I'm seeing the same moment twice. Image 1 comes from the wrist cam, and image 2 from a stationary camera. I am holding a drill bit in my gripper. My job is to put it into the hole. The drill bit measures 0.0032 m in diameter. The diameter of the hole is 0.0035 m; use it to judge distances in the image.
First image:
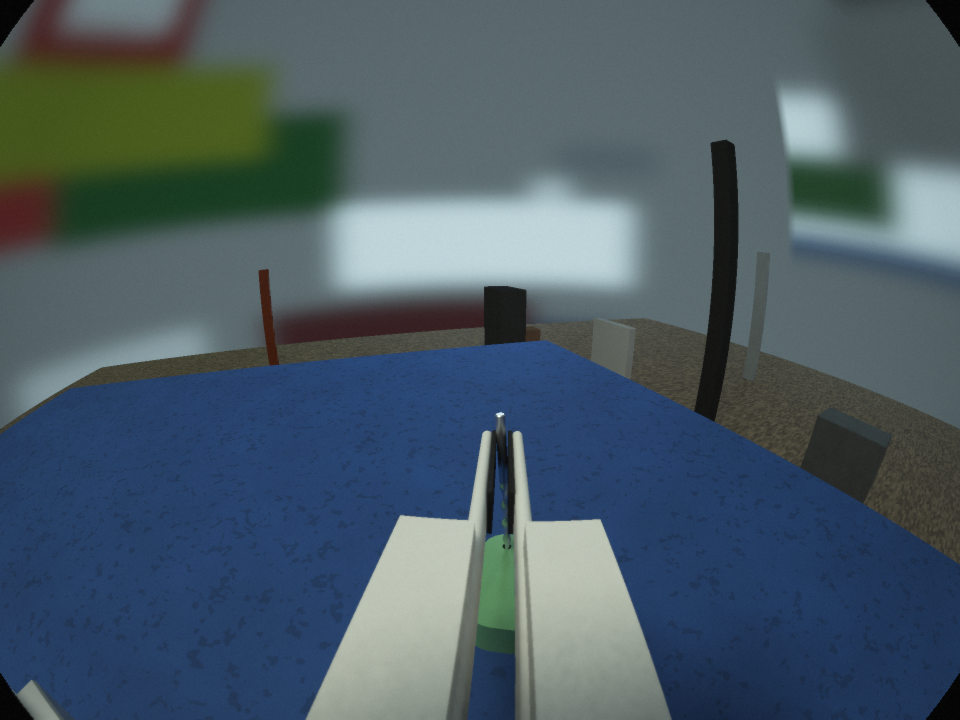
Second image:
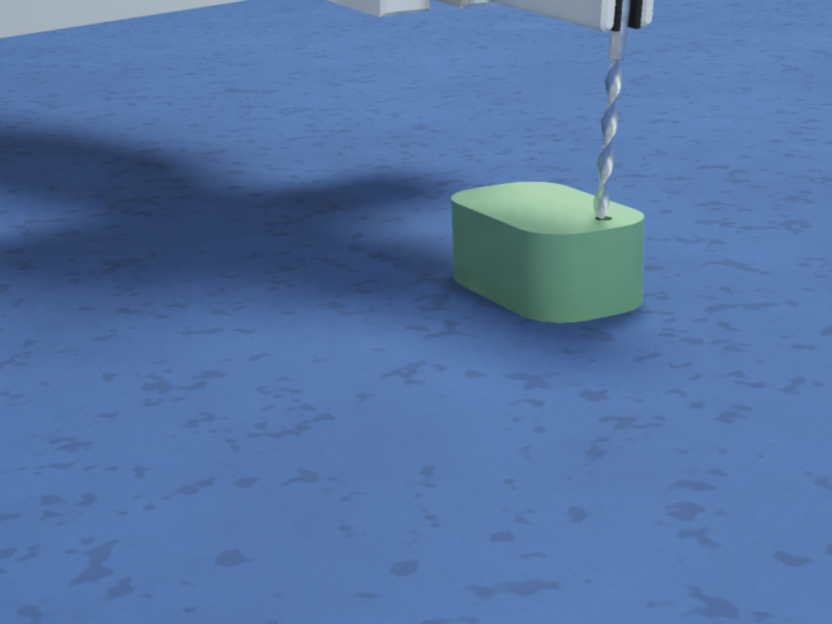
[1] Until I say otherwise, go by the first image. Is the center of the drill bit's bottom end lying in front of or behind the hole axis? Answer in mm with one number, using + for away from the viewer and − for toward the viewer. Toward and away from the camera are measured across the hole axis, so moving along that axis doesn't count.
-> -1

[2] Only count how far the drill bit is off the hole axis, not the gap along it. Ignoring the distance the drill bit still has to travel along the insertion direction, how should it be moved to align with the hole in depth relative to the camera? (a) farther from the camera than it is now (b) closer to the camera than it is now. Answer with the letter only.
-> a

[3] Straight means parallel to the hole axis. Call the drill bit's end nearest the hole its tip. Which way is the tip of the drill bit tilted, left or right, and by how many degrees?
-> Right, 4 degrees

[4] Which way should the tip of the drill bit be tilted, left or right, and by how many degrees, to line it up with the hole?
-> Left, 4 degrees

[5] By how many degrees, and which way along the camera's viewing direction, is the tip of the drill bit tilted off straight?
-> 4° toward the camera
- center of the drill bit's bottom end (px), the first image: (507, 547)
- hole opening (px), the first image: (506, 546)
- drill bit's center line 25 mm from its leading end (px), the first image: (504, 496)
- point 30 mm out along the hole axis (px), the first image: (509, 486)
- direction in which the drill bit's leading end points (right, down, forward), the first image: [0.07, 0.97, 0.21]
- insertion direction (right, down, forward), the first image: [0.01, 0.96, 0.28]
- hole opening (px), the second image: (603, 218)
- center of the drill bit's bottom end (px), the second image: (599, 216)
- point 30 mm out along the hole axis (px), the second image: (604, 66)
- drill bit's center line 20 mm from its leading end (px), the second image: (610, 116)
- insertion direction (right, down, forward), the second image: [0.04, 0.95, 0.31]
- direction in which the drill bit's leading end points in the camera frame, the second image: [-0.06, 0.94, 0.32]
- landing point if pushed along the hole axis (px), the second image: (599, 217)
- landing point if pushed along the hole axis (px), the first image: (507, 548)
